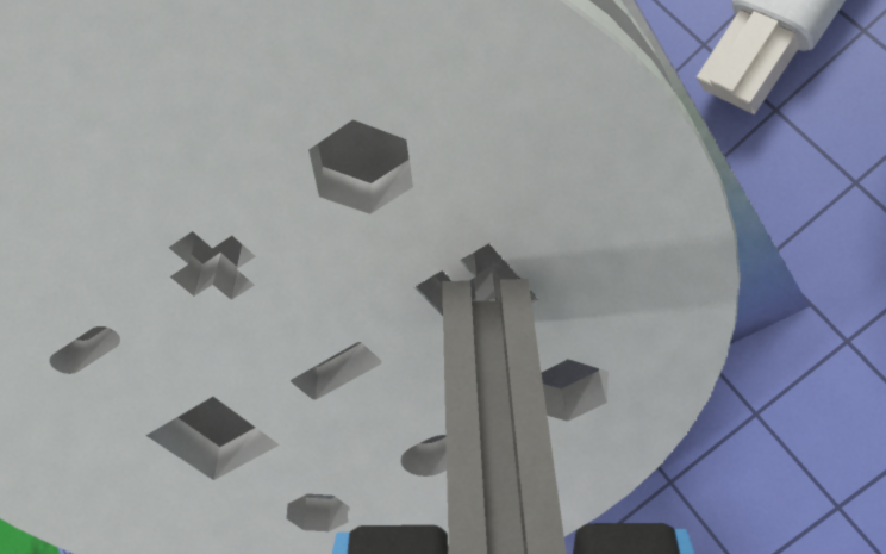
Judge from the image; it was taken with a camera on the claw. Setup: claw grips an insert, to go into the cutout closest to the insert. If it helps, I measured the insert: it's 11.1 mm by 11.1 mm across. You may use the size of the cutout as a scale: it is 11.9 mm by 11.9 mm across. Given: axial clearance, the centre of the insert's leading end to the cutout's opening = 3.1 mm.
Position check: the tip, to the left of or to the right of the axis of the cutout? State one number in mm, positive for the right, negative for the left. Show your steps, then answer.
Tip at [484, 311], cutout at [476, 293]
Gap along the axis ≈ 3.1 mm
Pushed straight in, it lands at [482, 296]
Its miss has a component of 5.6 px to the right
Scale that way ≈ 7.35 px/mm
Offset = 5.6 / 7.35 = 0.8 mm
So: 0.8
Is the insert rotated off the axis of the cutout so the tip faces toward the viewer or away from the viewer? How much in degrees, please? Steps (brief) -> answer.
Tip at [484, 311]
30 mm back along its center line: [499, 503]
If it were straight, that would be at [507, 499]
The difference has a component of 3.0 px away from the viewer
At about 5.56 px/mm, that's 3.0 / 5.56 = 0.5 mm
Its rear end leans asin(0.5 / 30) = 1° that way, so its tip points toward the viewer
So: 1 deg toward
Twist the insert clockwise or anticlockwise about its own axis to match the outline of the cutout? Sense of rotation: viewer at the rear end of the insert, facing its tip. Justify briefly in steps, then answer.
Across its tip, its midline runs from [443, 312] to [526, 310]
Matched to the cutout, that would run from [450, 329] to [520, 293]
So it's rolled about 34° clockwise
So: anticlockwise
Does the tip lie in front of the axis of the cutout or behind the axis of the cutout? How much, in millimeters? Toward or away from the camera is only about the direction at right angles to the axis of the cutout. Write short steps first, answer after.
Tip at [484, 311], cutout at [476, 293]
Gap along the axis ≈ 3.1 mm
Pushed straight in, it lands at [482, 296]
Its miss has a component of 3.9 px away from the viewer
Scale that way ≈ 5.53 px/mm
Offset = 3.9 / 5.53 = 0.7 mm
So: 0.7 mm behind
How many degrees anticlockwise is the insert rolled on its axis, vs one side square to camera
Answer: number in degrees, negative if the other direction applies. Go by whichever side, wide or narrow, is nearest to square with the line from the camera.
-4
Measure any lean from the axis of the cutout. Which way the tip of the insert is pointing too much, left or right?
It points too much to the right.
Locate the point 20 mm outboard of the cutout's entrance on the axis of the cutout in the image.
[489, 403]
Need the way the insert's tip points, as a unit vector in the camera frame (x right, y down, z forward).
[-0.02, -0.66, 0.75]
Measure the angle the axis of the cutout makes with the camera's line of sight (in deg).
41
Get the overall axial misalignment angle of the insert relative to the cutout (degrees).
2
